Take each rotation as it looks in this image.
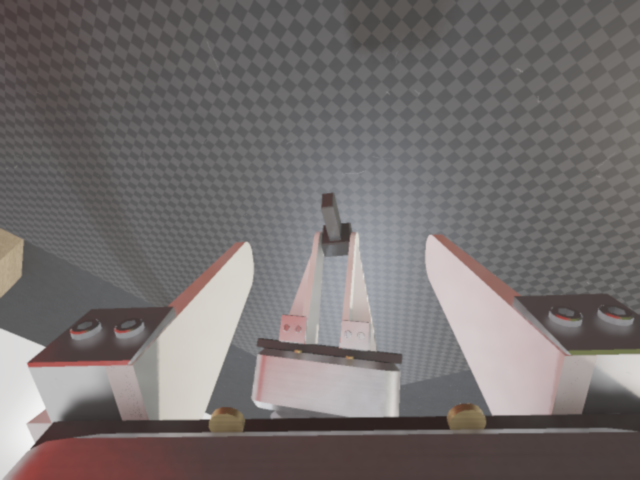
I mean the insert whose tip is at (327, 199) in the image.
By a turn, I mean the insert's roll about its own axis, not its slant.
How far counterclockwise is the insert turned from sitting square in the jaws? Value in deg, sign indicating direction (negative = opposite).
8
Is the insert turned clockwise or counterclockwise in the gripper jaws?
Counterclockwise
